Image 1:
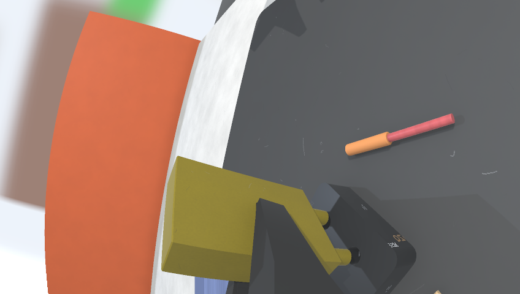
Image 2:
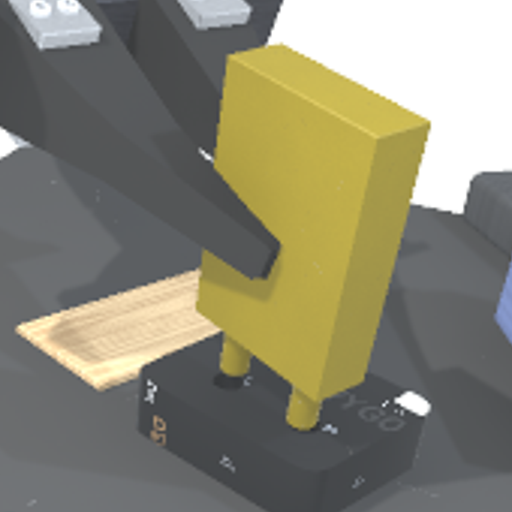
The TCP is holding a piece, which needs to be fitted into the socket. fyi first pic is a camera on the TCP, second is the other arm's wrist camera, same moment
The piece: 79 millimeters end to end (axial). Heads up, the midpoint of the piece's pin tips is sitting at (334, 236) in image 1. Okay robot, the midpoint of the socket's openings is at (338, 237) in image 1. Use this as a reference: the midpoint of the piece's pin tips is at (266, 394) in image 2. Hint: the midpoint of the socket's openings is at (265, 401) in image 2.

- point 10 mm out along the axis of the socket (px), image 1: (323, 237)
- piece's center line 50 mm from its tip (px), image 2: (301, 215)
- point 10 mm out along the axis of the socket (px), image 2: (270, 368)
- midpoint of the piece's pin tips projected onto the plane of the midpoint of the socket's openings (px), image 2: (265, 402)
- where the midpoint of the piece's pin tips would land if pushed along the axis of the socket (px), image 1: (338, 236)
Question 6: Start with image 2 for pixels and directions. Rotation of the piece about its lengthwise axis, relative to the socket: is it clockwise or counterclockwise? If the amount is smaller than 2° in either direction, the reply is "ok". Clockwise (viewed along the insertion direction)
clockwise
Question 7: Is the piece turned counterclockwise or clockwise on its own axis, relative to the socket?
clockwise
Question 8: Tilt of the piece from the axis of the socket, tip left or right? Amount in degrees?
left, 2°
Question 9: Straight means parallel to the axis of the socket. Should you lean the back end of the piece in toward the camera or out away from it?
away
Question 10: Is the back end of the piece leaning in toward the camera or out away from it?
toward
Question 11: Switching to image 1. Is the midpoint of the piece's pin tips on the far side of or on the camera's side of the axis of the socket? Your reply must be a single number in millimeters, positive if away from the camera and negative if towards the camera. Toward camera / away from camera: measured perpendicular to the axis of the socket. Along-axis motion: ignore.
0.0
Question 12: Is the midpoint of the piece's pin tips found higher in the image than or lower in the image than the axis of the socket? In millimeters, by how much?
higher, 0.5 mm
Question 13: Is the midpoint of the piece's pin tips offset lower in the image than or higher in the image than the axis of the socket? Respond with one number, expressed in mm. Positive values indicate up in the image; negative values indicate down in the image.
+0.5
